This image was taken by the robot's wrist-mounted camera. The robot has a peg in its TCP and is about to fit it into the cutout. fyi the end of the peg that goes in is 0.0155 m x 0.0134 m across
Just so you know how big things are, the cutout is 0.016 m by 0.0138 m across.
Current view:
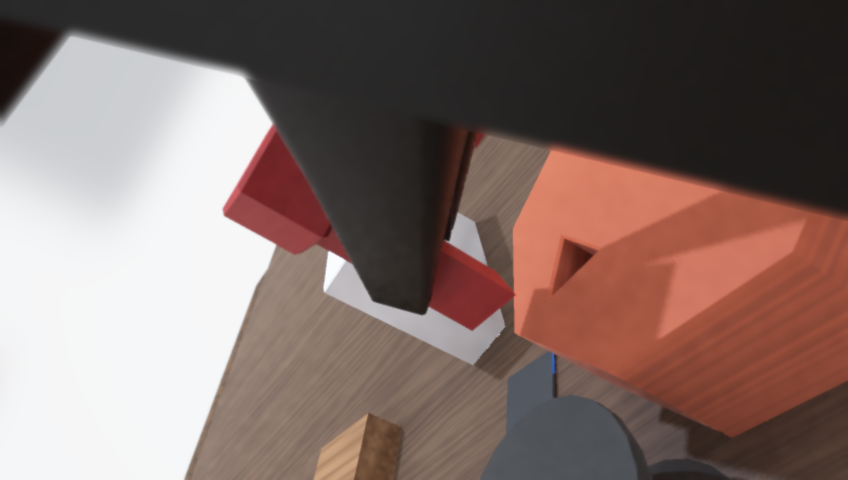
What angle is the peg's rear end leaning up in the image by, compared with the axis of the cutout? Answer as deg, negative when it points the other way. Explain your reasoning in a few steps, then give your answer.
Tip at (494, 298)
50 mm back along its center line: (297, 184)
If it were straight, that would be at (293, 191)
The difference has a component of 8.2 px up in the image
At about 4.99 px/mm, that's 8.2 / 4.99 = 1.6 mm
Its rear end leans asin(1.6 / 50) = 2° that way, so its tip points down in the image
Final answer: 2
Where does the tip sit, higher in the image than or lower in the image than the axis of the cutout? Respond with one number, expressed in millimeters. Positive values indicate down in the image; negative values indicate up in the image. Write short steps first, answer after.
Tip at (494, 298), cutout at (568, 261)
Gap along the axis ≈ 9.2 mm
Pushed straight in, it lands at (526, 316)
Its miss has a component of 68.4 px down in the image
Scale that way ≈ 4.46 px/mm
Offset = 68.4 / 4.46 = 15.3 mm
Final answer: 15.3
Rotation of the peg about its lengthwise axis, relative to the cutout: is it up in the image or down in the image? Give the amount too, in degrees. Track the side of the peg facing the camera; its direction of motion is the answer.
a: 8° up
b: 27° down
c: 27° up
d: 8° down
d
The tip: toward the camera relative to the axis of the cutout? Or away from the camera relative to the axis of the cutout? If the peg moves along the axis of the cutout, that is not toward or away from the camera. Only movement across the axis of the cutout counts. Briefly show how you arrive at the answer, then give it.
Tip at (494, 298), cutout at (568, 261)
Gap along the axis ≈ 9.2 mm
Pushed straight in, it lands at (526, 316)
Its miss has a component of 9.3 px away from the camera
Scale that way ≈ 2.23 px/mm
Offset = 9.3 / 2.23 = 4.2 mm
Final answer: Away
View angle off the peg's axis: 65°
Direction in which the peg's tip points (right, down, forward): [0.82, 0.49, 0.29]
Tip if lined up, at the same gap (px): (535, 242)
